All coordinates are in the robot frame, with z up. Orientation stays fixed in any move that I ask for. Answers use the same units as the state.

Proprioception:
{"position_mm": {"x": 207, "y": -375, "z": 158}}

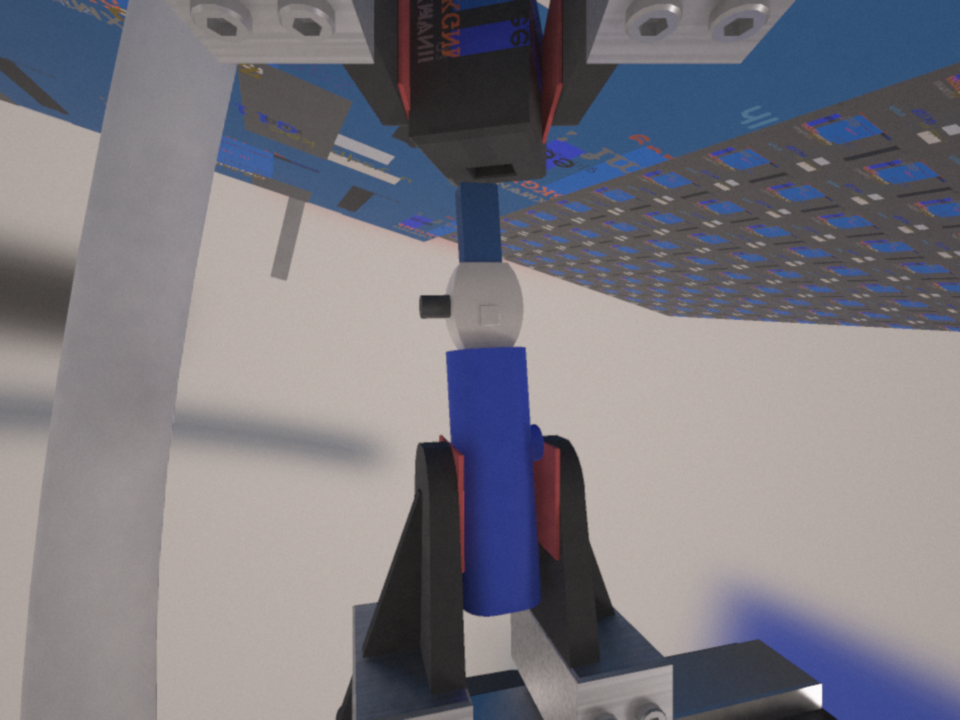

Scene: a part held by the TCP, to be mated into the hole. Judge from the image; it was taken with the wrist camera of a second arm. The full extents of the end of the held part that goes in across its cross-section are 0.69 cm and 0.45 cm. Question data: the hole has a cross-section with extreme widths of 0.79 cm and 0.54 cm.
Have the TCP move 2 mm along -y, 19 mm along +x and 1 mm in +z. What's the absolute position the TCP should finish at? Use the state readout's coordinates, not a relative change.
{"x": 226, "y": -377, "z": 159}
